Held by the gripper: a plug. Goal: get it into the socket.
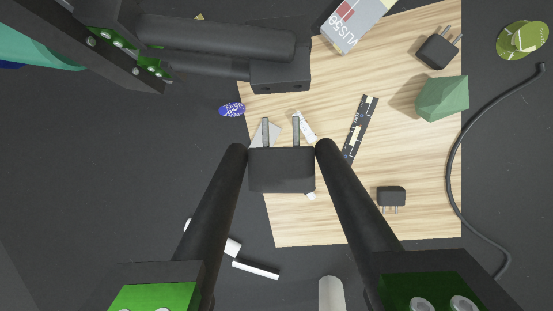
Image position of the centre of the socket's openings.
[281, 88]

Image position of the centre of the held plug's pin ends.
[280, 117]

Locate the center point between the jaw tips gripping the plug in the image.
[281, 150]

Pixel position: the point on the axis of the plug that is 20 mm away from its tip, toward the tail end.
[281, 149]

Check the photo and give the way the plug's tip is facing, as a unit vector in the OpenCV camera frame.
[-0.03, -1.00, -0.06]

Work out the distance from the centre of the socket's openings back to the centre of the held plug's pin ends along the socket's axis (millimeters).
15.5

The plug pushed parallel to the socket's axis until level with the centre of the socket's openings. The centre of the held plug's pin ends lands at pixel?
[279, 92]

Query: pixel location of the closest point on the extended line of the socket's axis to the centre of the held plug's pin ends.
[282, 113]

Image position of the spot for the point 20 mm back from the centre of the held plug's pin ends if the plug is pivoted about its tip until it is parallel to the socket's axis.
[281, 149]

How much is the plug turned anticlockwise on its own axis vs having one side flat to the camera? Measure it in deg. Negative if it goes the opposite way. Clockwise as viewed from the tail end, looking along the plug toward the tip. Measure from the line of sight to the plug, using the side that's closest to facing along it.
6

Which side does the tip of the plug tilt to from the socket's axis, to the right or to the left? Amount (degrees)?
1° right

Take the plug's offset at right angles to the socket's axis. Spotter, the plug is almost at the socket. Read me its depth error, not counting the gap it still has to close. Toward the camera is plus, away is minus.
-6.7 mm

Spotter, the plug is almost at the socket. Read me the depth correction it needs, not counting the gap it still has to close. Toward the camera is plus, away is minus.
+6.7 mm

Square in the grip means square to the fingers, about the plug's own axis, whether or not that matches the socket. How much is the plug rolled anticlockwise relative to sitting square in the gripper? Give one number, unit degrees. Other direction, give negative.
6

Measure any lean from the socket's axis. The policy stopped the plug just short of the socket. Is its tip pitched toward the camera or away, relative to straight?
Its tip is pitched toward the camera.

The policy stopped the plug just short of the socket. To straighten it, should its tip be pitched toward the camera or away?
Its tip should be pitched away from the camera.
